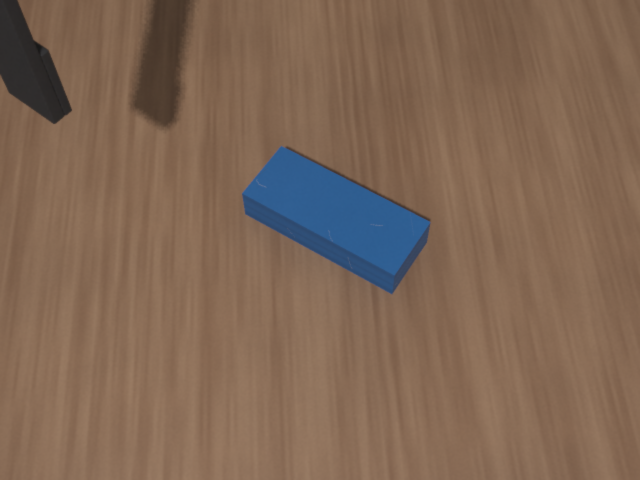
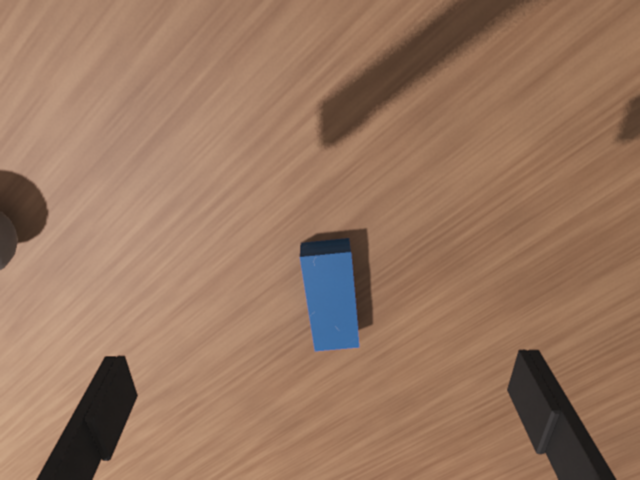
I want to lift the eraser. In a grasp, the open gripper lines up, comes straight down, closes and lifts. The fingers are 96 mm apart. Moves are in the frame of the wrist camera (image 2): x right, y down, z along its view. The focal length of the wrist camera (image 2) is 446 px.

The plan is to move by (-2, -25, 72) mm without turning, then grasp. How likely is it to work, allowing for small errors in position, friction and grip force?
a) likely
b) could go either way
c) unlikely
b

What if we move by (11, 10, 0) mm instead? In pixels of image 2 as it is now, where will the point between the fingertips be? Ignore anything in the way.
(365, 410)

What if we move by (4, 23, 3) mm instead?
(337, 457)

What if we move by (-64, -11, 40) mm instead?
(133, 304)

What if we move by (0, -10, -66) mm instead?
(325, 462)

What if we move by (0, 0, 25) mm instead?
(321, 348)

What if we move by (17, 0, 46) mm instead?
(370, 333)

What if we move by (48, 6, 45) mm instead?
(455, 350)

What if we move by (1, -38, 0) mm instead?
(325, 220)
